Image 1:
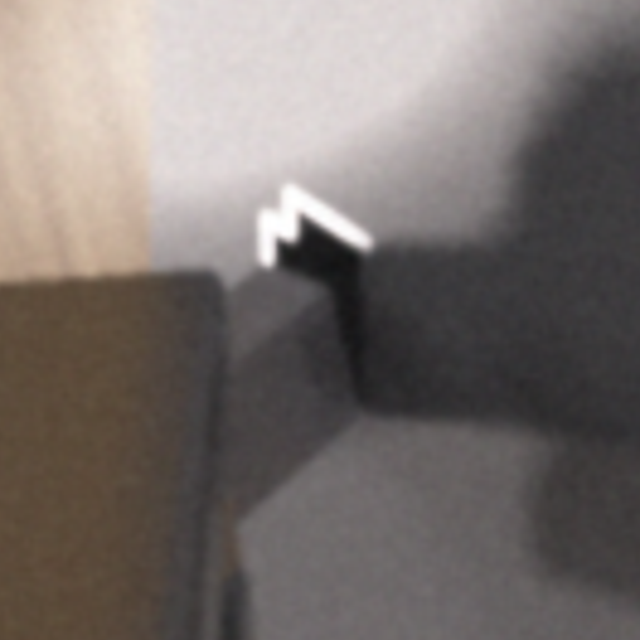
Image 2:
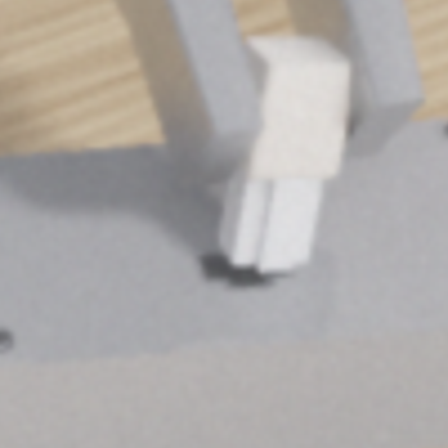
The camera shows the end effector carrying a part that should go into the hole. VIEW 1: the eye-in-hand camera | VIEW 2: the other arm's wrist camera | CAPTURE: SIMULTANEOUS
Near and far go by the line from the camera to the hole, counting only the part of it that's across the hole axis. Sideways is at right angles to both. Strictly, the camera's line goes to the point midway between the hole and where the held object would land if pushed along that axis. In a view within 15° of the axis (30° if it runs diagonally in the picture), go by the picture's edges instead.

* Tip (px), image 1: (314, 338)
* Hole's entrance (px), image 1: (324, 294)
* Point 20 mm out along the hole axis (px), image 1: (107, 403)
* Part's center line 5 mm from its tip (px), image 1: (267, 376)
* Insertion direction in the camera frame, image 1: [0.75, -0.22, 0.62]
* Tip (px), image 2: (262, 254)
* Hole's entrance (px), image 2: (242, 264)
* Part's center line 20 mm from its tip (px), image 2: (284, 130)
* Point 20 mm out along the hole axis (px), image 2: (245, 148)
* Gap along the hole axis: 1.3 mm
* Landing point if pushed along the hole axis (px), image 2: (262, 261)
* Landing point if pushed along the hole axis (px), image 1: (327, 331)
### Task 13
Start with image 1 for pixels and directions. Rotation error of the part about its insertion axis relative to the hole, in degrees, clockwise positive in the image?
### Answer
-9
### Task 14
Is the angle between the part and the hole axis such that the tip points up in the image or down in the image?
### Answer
Up
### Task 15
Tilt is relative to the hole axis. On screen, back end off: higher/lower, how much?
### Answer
Lower, 10°
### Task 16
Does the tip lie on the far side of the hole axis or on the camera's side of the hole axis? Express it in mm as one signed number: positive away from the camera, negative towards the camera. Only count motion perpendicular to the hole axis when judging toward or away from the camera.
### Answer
1.8
